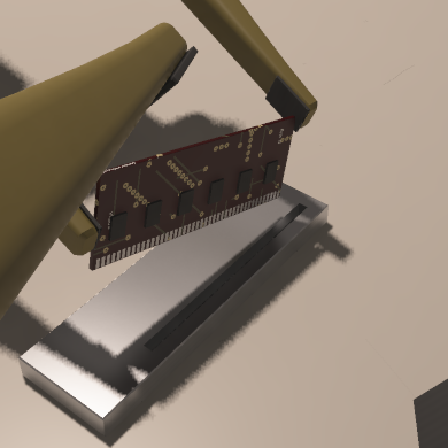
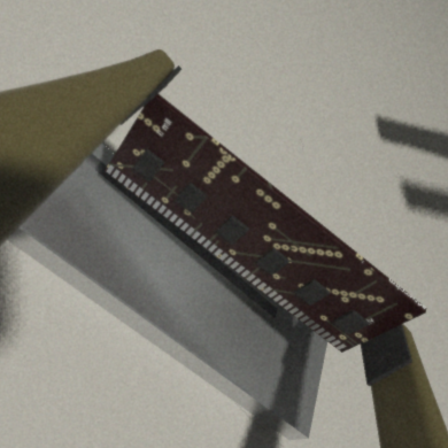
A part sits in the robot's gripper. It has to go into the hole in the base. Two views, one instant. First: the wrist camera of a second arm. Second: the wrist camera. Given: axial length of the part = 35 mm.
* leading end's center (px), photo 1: x=194, y=229
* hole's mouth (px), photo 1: x=233, y=269
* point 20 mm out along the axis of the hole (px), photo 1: x=233, y=230
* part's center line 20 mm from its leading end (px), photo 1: x=201, y=180
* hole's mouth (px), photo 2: x=184, y=237
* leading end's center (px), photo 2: x=227, y=262
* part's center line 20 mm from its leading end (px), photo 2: x=263, y=232
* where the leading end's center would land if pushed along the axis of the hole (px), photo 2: x=187, y=279
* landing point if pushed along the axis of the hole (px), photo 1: x=195, y=267
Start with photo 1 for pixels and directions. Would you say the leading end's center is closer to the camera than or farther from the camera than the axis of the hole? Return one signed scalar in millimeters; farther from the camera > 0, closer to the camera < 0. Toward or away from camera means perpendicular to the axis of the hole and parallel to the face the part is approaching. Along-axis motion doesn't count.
2.0
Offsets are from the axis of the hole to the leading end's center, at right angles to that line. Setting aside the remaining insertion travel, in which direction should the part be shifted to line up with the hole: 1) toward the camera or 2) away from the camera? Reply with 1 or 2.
1
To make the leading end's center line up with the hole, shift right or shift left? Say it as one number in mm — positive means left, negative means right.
-13.5
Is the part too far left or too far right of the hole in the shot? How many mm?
Left, 13.5 mm
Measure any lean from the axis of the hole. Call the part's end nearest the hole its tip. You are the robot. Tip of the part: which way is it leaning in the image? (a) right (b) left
b
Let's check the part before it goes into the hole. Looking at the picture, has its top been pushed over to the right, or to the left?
Right
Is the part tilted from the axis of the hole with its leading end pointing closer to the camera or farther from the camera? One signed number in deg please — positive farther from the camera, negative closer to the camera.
-11
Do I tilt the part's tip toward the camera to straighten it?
No.
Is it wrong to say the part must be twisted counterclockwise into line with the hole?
No
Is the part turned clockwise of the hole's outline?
Yes.
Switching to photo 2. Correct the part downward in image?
No
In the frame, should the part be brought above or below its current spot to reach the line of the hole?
Above
